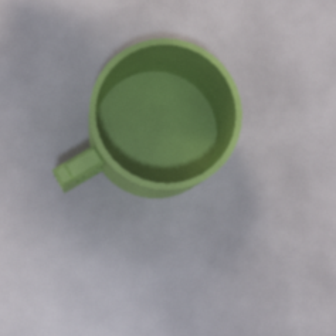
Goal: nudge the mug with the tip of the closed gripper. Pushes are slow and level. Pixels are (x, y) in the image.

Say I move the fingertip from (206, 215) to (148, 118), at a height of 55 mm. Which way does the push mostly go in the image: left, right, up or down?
up

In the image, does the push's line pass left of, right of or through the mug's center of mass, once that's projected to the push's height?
Through it

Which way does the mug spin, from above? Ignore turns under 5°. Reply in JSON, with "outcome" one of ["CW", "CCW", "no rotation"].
{"outcome": "no rotation"}
